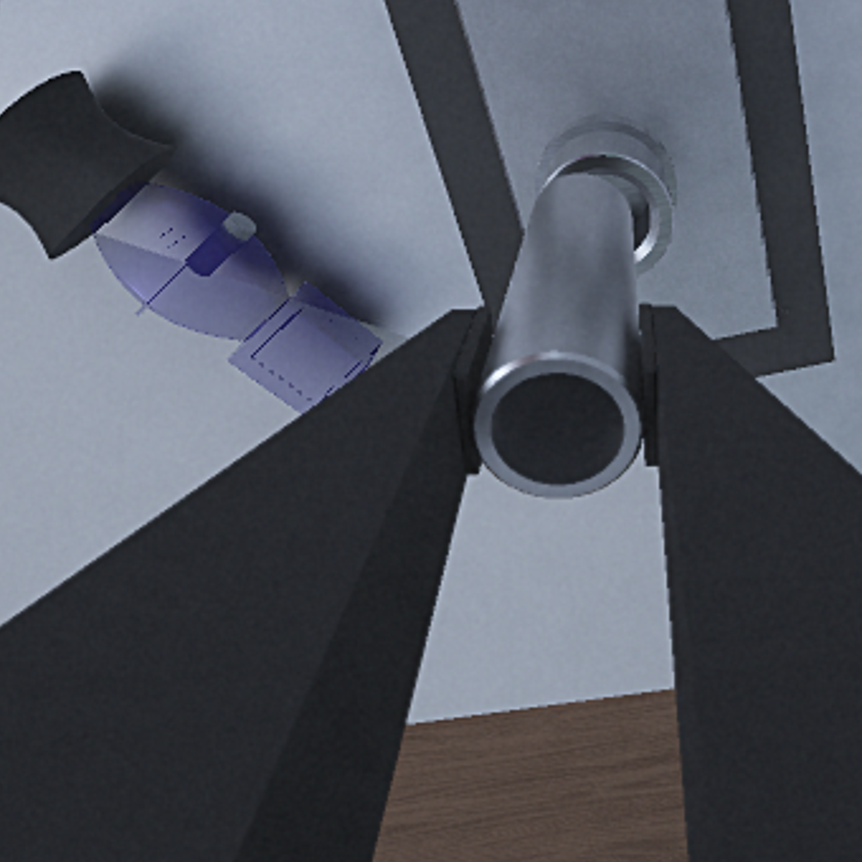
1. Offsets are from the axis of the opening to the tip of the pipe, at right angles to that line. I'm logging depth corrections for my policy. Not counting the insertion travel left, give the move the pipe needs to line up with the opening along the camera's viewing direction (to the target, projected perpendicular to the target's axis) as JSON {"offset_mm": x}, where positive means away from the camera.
{"offset_mm": 6.0}
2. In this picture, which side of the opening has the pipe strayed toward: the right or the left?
It has strayed toward the left.
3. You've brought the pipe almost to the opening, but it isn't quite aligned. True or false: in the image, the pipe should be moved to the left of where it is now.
False
